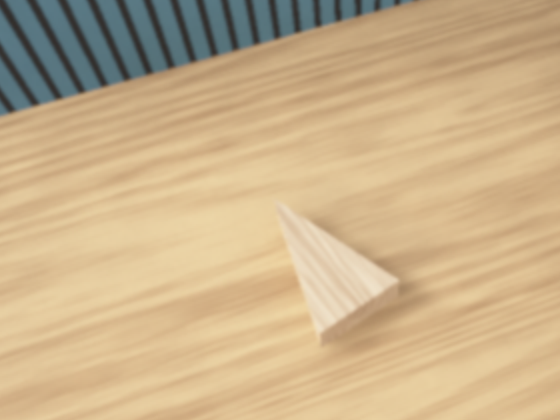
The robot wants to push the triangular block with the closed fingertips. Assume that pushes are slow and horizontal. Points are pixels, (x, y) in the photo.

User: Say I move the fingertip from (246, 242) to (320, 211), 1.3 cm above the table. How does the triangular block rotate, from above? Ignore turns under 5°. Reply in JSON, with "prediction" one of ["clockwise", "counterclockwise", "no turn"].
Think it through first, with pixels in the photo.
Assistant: In the photo, it goes mostly right.
The center of mass is at (330, 277).
The push's line passes above the center of mass.
Pushing right, above the center of mass, turns it clockwise.
Answer: {"prediction": "clockwise"}
